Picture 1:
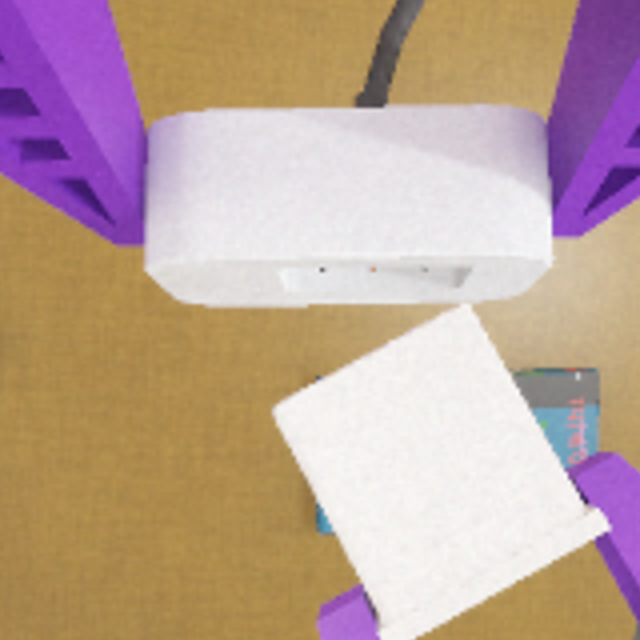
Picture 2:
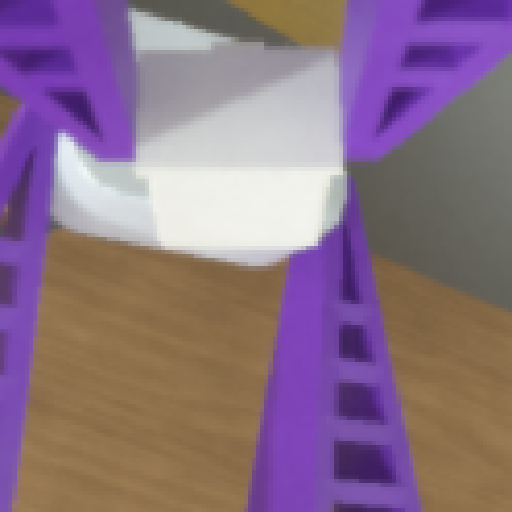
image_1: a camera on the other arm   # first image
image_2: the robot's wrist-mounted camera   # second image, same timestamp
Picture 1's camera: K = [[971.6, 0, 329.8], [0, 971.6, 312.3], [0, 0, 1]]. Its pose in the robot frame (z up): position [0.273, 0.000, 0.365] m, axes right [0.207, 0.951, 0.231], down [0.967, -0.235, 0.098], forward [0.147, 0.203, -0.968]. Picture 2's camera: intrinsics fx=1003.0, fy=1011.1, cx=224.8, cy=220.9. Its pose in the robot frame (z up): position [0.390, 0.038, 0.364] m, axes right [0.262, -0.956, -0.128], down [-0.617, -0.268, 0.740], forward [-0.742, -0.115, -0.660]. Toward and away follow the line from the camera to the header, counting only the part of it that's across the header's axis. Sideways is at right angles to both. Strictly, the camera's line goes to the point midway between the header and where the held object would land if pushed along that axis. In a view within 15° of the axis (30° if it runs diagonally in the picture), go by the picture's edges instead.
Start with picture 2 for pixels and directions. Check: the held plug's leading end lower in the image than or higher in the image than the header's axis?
Lower
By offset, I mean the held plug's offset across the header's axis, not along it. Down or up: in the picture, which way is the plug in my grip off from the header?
down
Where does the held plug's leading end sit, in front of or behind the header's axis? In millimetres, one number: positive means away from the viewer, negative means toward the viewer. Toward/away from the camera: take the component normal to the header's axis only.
-9.6
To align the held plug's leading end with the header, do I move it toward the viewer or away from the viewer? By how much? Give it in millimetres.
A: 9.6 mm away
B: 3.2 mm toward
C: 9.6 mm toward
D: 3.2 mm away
A
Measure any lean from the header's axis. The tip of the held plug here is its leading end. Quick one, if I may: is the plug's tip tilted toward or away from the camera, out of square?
Away
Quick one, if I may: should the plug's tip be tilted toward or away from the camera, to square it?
Toward
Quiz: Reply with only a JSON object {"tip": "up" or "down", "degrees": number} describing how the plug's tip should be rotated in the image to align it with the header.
{"tip": "up", "degrees": 21}
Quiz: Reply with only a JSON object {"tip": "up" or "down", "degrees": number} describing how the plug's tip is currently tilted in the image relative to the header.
{"tip": "down", "degrees": 21}
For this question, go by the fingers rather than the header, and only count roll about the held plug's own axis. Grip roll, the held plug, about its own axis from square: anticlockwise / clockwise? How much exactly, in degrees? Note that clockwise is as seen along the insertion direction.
0 degrees
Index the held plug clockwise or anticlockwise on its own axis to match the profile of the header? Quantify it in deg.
Clockwise, 1 degree
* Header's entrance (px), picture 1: (374, 279)
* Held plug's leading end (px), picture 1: (368, 359)
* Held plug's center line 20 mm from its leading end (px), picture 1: (468, 541)
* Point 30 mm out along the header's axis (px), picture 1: (380, 546)
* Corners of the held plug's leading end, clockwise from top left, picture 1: (268, 408), (468, 298), (454, 318), (281, 413)
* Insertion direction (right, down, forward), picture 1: [-0.01, -0.99, 0.15]
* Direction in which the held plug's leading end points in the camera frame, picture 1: [-0.48, -0.87, 0.13]
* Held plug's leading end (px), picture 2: (239, 196)
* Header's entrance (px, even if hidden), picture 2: (199, 132)
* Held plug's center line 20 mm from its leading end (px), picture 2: (238, 124)
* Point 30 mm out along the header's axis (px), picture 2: (305, 33)
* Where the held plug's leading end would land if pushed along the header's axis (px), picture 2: (203, 223)
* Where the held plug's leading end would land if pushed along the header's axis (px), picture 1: (366, 253)
